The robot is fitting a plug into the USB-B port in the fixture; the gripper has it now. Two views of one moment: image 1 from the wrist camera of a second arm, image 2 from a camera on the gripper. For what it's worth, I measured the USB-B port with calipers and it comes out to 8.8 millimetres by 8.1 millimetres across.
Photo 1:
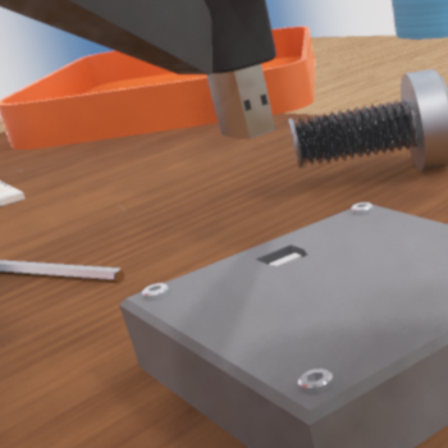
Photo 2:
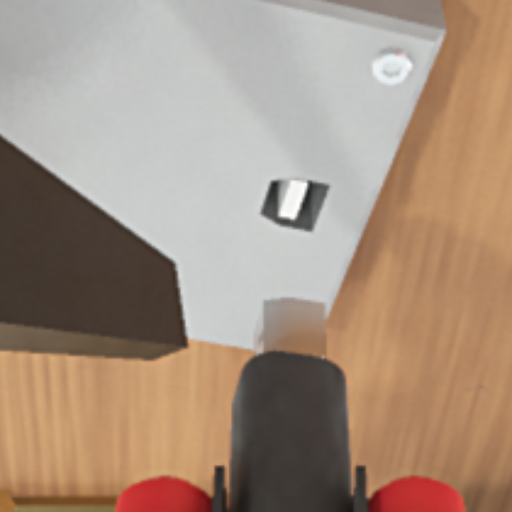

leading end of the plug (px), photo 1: (251, 132)
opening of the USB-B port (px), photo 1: (284, 256)
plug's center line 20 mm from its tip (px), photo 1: (224, 15)
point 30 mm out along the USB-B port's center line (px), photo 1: (251, 105)
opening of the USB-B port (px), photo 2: (293, 203)
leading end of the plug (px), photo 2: (287, 320)
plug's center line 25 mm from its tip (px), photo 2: (289, 477)
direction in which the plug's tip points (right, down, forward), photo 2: [-0.01, -0.69, 0.72]
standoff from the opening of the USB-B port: 25.8 mm
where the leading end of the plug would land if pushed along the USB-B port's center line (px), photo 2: (284, 187)
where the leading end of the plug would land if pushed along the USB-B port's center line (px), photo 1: (279, 262)
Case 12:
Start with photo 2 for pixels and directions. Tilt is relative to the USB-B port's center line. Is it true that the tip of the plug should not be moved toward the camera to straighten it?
No
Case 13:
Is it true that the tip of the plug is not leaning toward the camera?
Yes
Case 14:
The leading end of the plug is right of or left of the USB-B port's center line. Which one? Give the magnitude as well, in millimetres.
left, 1.2 mm
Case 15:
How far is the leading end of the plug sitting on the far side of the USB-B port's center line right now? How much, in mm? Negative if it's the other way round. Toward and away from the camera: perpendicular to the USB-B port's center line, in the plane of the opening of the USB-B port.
-2.8
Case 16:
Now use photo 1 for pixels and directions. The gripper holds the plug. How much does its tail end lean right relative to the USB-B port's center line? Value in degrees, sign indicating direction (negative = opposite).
-1
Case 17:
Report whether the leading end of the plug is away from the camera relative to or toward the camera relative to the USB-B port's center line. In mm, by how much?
toward, 2.8 mm
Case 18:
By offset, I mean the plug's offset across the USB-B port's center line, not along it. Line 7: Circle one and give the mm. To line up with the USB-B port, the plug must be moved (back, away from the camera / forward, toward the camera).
Back, away from the camera, 2.8 mm
